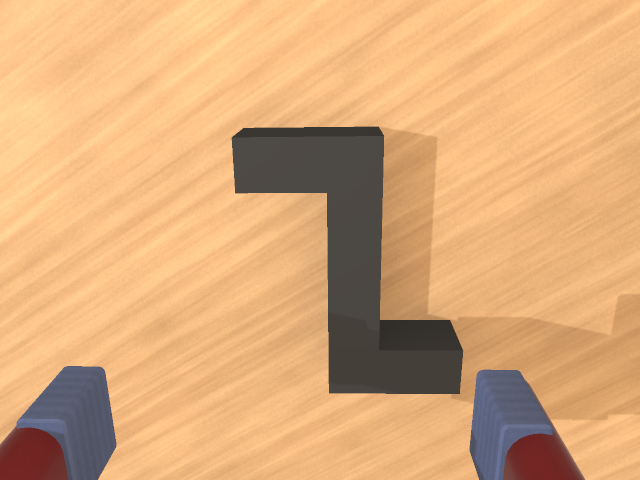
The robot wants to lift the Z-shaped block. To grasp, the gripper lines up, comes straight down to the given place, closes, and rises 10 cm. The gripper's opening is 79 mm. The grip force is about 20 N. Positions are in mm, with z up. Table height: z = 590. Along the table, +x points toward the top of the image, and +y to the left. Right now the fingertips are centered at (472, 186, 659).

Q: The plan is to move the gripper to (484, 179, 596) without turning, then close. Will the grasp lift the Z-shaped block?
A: Yes.

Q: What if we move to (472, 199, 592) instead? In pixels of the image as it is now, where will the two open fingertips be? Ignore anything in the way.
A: (151, 285) and (386, 286)

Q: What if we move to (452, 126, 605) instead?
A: (369, 360) and (616, 362)

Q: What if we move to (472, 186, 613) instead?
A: (171, 313) and (435, 315)

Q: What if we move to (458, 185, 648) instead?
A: (138, 425) and (459, 429)

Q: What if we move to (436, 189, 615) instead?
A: (169, 418) and (418, 421)

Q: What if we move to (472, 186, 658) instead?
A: (114, 404) and (470, 408)

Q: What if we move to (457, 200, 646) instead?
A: (83, 424) and (396, 428)
